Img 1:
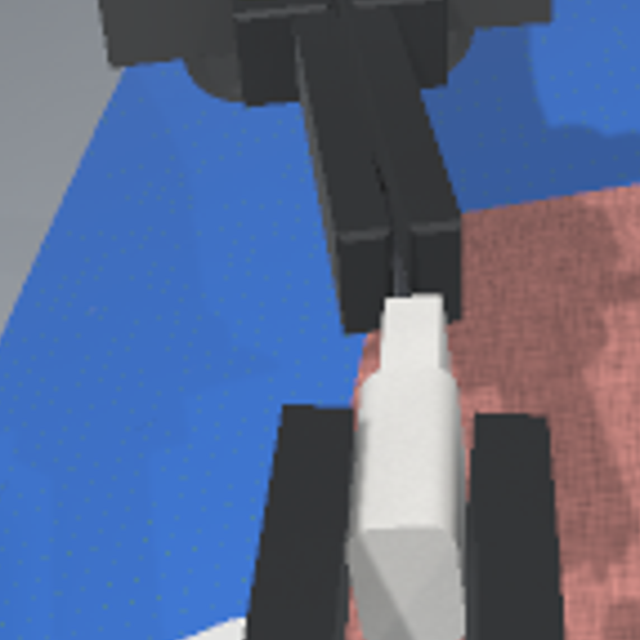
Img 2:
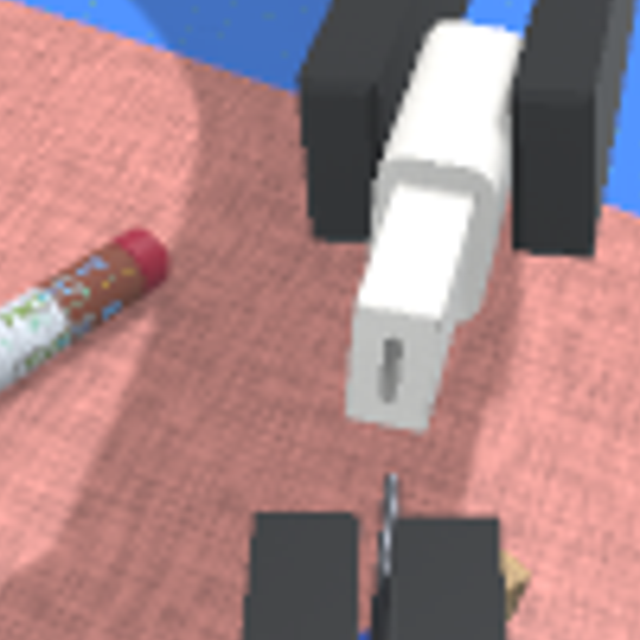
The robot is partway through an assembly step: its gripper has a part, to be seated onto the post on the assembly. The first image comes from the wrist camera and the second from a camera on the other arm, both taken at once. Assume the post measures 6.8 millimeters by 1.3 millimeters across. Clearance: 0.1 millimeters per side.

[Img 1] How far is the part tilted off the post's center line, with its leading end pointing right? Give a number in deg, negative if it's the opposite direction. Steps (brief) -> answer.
Leading end at (418, 336)
30 mm back along its center line: (412, 486)
If it were straight, that would be at (441, 458)
The difference has a component of 34.3 px left
At about 9.01 px/mm, that's 34.3 / 9.01 = 3.8 mm
Its back end leans asin(3.8 / 30) = 7° that way, so its leading end points right
=> 7

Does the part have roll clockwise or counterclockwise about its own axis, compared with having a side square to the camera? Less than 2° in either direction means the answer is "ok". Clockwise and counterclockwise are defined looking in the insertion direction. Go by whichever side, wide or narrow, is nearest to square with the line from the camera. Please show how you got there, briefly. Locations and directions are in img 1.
Across its leading end, its midline runs from (390, 338) to (446, 334)
Square to the camera, that would run from (390, 335) to (446, 337)
So it's rolled about 8° counterclockwise
=> Counterclockwise

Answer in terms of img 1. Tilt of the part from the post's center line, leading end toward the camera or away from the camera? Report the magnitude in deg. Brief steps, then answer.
If it were straight, the part would be seen about 27° from end-on
It's seen about 34° from end-on
Its back end leans 34 - 27 = 7° away from the camera, so its leading end points toward the camera
=> Toward, 7°

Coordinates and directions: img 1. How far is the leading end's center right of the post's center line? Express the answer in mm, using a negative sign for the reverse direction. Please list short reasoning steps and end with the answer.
Leading end at (418, 336), post at (402, 302)
Gap along the axis ≈ 13.5 mm
Pushed straight on, it lands at (410, 293)
Its miss has a component of 9.0 px right
Scale that way ≈ 7.21 px/mm
Offset = 9.0 / 7.21 = 1.2 mm
=> 1.2
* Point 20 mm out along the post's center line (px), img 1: (414, 369)
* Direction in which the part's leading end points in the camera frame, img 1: [0.05, -0.63, 0.78]
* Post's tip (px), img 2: (392, 502)
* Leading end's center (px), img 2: (390, 370)
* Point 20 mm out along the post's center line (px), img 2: (408, 329)
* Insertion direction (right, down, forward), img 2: [-0.09, 0.78, -0.61]
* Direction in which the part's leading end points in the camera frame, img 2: [-0.21, 0.69, -0.69]
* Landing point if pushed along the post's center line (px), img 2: (378, 490)

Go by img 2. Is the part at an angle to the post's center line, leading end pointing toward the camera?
Yes

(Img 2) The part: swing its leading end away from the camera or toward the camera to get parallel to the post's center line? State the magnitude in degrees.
Away, 7°
